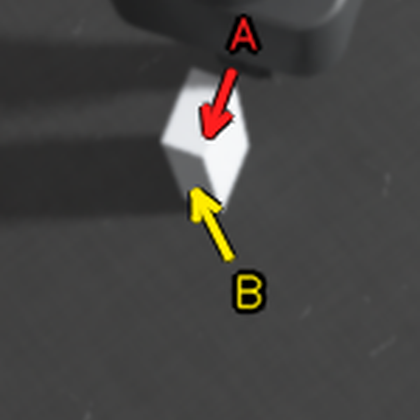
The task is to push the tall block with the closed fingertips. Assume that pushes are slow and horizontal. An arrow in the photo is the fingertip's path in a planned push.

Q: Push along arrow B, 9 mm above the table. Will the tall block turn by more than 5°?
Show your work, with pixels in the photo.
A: The push goes from (228, 257) to (196, 193).
In the photo, it goes mostly up.
The center of mass is at (207, 143). Projected to the push's height, it's at (214, 165).
The push's line passes left of the center of mass.
Pushing up, left of the center of mass, turns it clockwise.
Answer: Yes
